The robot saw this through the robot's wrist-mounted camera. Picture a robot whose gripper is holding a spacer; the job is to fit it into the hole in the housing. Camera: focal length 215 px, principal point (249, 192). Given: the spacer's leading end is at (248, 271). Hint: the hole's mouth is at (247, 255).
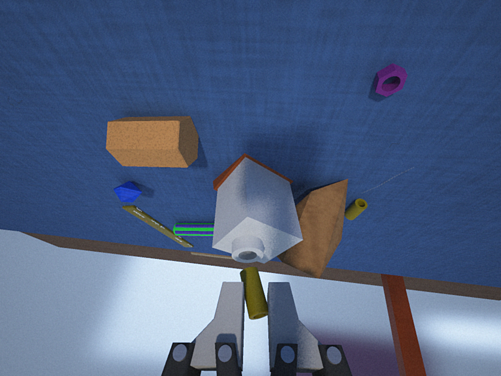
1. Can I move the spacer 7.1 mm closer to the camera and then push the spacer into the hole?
Not yet. That move goes the wrong way. Swing the spacer's rear end 11.4° left, pivoting on its tip. Move the spacer 7.1 mm farther from the camera. Then guide it straight in.
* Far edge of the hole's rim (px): (247, 259)
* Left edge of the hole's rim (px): (238, 255)
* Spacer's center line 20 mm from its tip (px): (259, 315)
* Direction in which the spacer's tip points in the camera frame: [-0.23, -0.70, 0.68]
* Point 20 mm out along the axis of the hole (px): (248, 293)
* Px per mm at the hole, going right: 1.8
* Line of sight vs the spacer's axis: 66.6°
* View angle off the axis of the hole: 62.6°
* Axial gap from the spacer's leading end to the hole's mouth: 12.1 mm
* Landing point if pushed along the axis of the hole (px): (248, 249)
